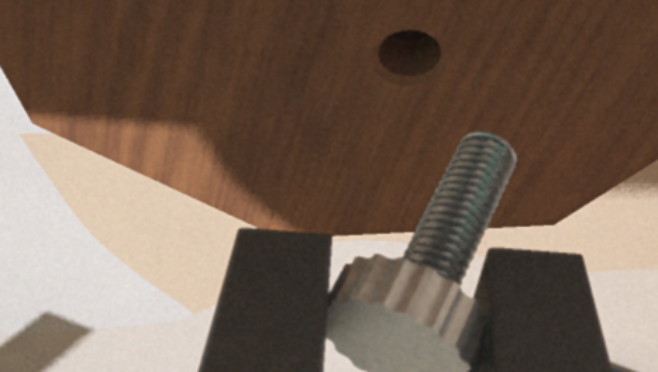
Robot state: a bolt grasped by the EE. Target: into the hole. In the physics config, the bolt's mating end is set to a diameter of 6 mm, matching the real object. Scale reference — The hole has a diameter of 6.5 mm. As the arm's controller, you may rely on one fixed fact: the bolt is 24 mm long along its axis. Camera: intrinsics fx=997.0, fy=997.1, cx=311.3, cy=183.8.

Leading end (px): [489, 150]
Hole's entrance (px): [409, 58]
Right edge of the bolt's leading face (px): [517, 158]
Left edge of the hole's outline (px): [377, 59]
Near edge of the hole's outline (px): [407, 34]
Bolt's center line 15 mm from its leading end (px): [432, 268]
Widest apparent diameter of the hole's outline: 63 px
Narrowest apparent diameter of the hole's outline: 46 px
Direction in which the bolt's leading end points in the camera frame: [0.44, -0.73, 0.52]
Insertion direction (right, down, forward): [0.07, -0.77, 0.63]
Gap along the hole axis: 0.0086 m
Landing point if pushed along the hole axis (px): [485, 88]
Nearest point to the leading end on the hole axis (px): [408, 120]
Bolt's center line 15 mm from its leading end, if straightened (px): [496, 277]
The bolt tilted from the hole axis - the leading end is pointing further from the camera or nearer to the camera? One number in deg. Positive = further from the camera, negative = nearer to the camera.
-1
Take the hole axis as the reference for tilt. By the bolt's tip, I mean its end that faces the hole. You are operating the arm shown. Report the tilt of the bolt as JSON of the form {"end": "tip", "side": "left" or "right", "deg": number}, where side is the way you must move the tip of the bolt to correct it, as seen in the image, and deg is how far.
{"end": "tip", "side": "left", "deg": 22}
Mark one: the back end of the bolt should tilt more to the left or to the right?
right
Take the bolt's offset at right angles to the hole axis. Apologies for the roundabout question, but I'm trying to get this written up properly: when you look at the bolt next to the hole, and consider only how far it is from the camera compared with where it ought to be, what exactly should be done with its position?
Move it closer to the camera
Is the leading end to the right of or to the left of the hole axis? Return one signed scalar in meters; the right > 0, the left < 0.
0.0077
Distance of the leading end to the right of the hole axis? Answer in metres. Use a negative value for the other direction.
0.0077
